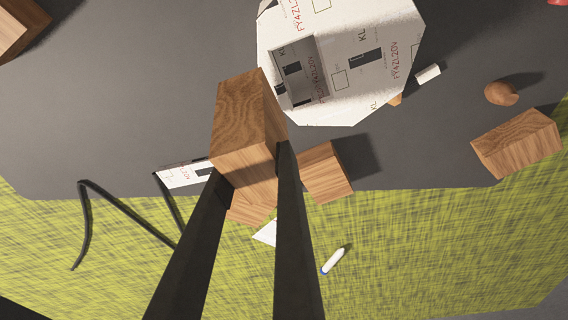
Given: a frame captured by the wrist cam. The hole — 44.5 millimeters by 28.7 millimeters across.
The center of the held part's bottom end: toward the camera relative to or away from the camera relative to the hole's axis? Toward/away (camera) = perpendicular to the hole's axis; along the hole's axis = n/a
Away
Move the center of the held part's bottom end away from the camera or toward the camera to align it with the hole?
Toward
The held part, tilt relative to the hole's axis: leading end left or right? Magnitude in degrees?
Left, 3°
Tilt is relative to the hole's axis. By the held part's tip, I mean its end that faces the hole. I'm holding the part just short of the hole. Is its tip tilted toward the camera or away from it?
Toward the camera.
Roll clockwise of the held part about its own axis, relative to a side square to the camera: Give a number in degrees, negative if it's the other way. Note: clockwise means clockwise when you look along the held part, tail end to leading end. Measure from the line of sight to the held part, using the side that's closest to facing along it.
-23
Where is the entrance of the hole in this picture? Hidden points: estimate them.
(302, 75)
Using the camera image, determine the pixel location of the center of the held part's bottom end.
(254, 101)
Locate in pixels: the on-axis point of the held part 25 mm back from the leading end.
(255, 127)
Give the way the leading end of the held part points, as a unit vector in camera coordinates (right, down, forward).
[-0.09, -0.76, 0.65]
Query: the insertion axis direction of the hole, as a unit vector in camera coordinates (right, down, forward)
[-0.03, -0.64, 0.76]
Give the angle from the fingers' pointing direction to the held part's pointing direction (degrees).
16°
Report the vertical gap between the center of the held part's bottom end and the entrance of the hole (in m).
0.0186 m
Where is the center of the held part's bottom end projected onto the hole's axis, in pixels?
(305, 87)
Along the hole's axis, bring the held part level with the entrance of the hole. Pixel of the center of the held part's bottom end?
(256, 89)
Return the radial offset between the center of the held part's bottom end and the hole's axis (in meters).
0.0338 m
